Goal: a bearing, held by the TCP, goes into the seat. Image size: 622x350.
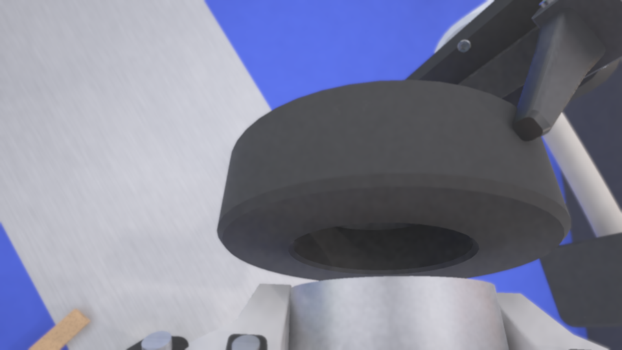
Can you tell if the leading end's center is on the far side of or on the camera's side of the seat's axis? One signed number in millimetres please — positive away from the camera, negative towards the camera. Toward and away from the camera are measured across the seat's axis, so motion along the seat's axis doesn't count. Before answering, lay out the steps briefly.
Leading end at [386, 290], seat at [378, 254]
Gap along the axis ≈ 10.0 mm
Pushed straight in, it lands at [384, 249]
Its miss has a component of 5.7 px towards the camera
Scale that way ≈ 1.07 px/mm
Offset = 5.7 / 1.07 = 5.3 mm
Final answer: -5.3

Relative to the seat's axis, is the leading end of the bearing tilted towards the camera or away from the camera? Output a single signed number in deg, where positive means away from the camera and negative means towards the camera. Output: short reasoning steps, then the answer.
If it were straight, the bearing would be seen about 80° from end-on
It's seen about 84° from end-on
Its back end leans 84 - 80 = 4° away from the camera, so its leading end points towards the camera
Final answer: -4

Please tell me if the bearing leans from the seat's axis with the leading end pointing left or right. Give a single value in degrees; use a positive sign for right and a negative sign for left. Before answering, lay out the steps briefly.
Leading end at [386, 290]
10 mm back along its center line: [390, 337]
If it were straight, that would be at [389, 337]
The difference has a component of 1.0 px right
At about 4.58 px/mm, that's 1.0 / 4.58 = 0.2 mm
Its back end leans asin(0.2 / 10) = 1° that way, so its leading end points left
Final answer: -1
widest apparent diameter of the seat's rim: 181 px
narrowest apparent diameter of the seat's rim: 49 px
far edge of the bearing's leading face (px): [386, 298]
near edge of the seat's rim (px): [376, 224]
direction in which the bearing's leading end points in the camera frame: [0.01, -0.90, 0.43]
